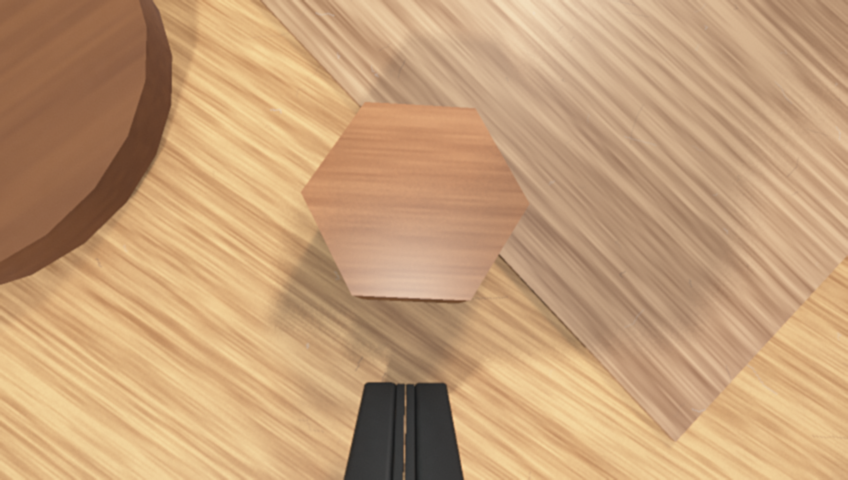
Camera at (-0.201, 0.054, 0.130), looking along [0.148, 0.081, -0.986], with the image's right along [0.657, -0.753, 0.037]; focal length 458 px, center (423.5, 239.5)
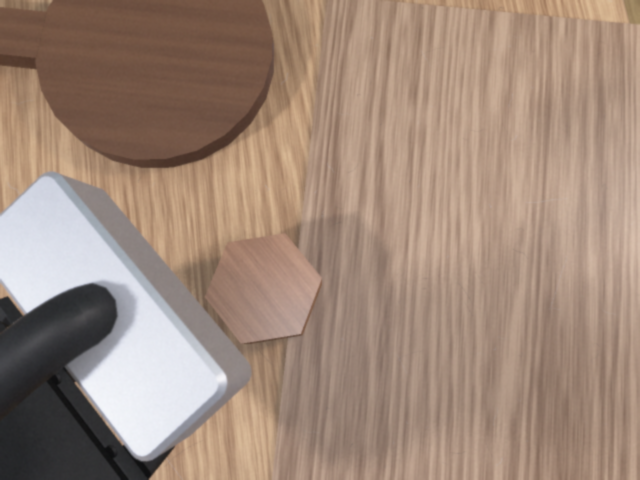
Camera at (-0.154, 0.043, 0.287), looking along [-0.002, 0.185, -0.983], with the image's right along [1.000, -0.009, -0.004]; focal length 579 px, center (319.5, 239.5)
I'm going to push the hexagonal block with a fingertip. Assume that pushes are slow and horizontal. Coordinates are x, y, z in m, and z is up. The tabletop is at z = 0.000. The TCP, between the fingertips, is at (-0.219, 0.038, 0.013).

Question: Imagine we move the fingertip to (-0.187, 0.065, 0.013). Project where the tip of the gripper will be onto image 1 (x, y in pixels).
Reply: (412, 244)

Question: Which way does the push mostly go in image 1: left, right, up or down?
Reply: up

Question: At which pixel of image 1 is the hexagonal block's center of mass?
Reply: (415, 211)

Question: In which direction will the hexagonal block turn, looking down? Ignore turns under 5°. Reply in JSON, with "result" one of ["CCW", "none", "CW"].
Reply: {"result": "none"}
